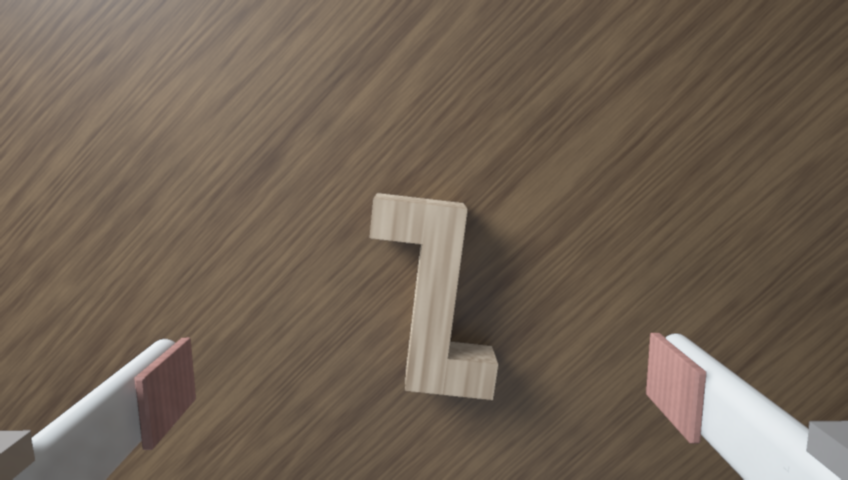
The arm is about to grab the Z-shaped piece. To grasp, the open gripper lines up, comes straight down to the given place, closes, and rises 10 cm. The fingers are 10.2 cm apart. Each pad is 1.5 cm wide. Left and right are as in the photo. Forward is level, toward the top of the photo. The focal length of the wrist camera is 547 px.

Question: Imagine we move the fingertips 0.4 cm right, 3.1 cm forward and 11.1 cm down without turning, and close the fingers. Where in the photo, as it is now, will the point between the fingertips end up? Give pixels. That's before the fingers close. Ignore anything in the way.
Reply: (430, 186)

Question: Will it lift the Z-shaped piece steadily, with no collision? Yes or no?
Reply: No

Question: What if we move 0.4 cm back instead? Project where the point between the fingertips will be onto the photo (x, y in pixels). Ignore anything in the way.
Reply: (421, 382)

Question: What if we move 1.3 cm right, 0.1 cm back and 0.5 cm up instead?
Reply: (481, 379)
